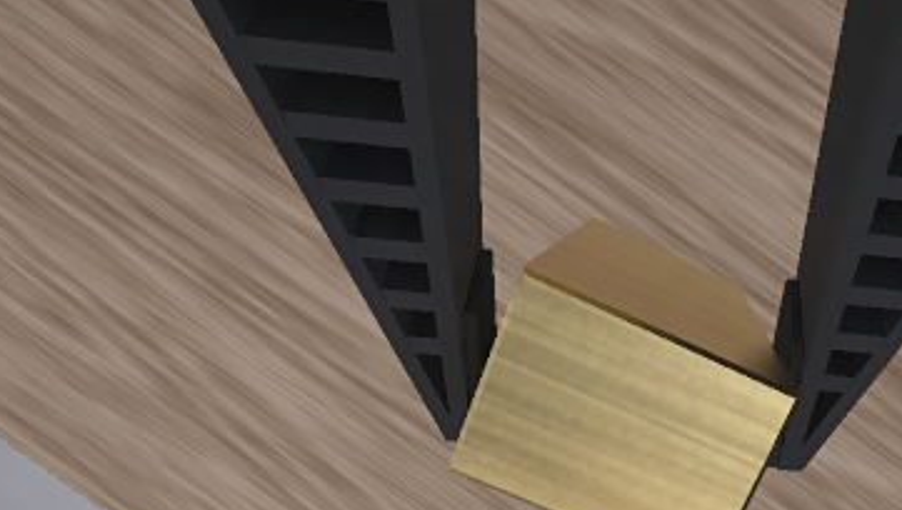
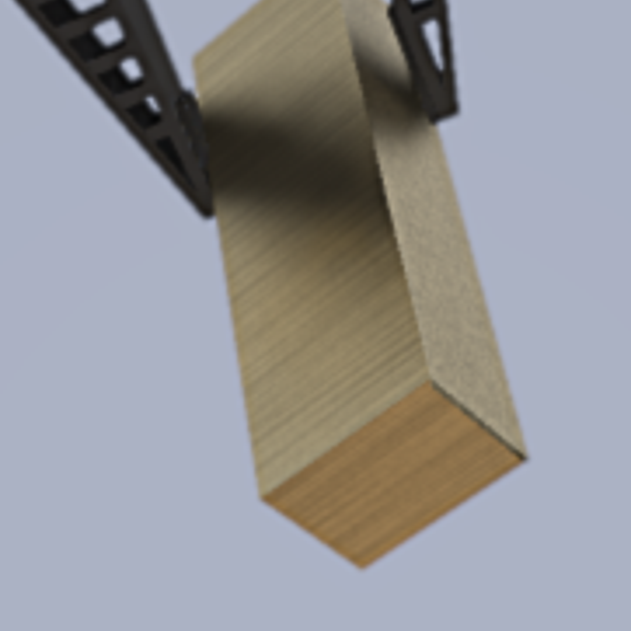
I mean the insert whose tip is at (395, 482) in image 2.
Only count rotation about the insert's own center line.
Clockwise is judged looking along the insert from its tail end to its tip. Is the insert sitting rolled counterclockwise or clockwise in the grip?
Clockwise

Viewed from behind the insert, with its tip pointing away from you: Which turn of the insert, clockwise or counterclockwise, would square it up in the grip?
Counterclockwise

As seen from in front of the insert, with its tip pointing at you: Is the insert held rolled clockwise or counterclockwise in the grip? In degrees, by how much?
Counterclockwise, 19 degrees
